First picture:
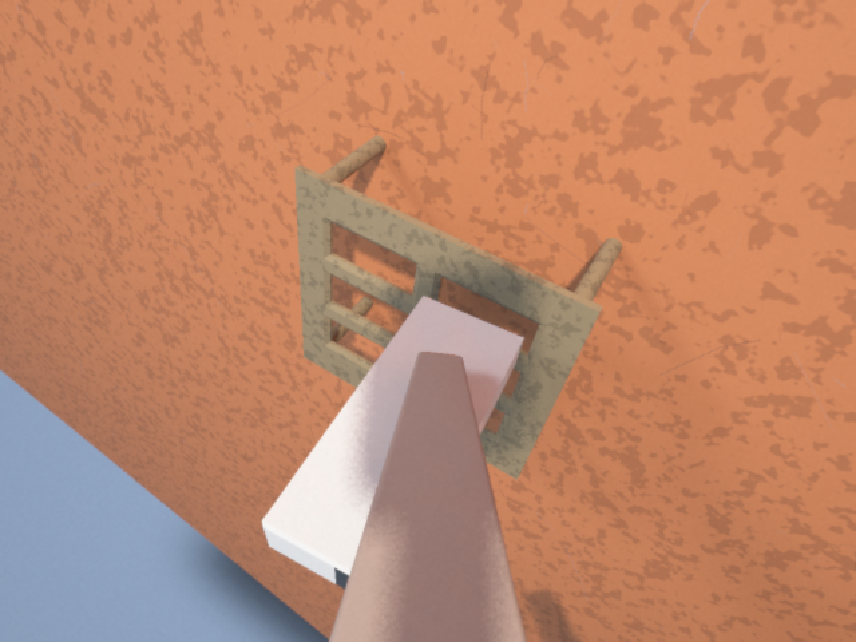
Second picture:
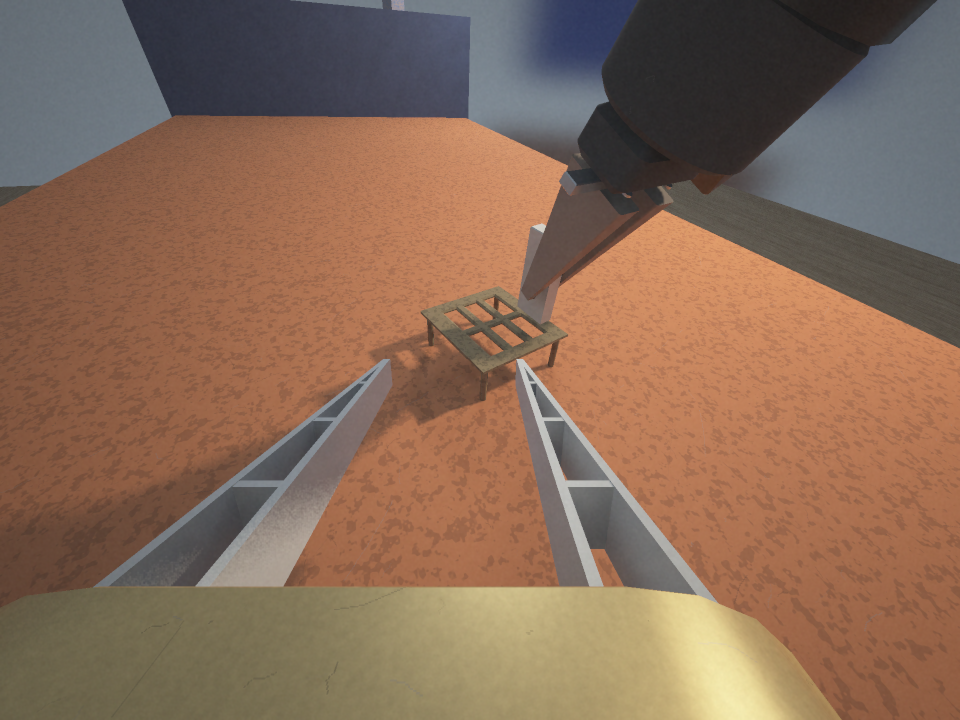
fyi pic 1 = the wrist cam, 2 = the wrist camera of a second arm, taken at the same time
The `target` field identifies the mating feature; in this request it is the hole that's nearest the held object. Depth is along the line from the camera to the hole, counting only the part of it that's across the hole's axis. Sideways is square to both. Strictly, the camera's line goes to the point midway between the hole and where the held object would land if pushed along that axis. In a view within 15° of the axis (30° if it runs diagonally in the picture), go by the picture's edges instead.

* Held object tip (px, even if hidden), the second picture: (533, 313)
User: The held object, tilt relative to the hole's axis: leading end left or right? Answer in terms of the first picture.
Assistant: Left
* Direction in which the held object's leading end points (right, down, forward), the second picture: [-0.06, 0.70, 0.71]
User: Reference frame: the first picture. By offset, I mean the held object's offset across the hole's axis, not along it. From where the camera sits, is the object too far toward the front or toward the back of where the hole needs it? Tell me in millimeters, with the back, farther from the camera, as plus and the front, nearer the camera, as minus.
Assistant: -4.5 mm
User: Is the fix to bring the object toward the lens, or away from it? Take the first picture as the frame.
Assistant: Away from the lens, 4.5 mm.
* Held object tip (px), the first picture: (470, 328)
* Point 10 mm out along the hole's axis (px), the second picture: (528, 314)
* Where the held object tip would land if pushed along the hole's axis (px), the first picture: (487, 306)
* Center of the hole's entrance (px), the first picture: (483, 318)
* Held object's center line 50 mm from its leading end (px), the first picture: (369, 497)
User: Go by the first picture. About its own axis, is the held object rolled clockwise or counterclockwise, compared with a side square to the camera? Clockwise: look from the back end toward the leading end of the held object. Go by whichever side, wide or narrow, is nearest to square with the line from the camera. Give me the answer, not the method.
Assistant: Counterclockwise
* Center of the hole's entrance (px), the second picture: (527, 325)
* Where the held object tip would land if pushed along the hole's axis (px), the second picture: (531, 323)
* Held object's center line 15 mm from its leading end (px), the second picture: (536, 297)
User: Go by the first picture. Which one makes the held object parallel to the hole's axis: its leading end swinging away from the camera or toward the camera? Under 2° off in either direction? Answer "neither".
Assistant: neither
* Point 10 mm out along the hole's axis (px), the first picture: (465, 341)
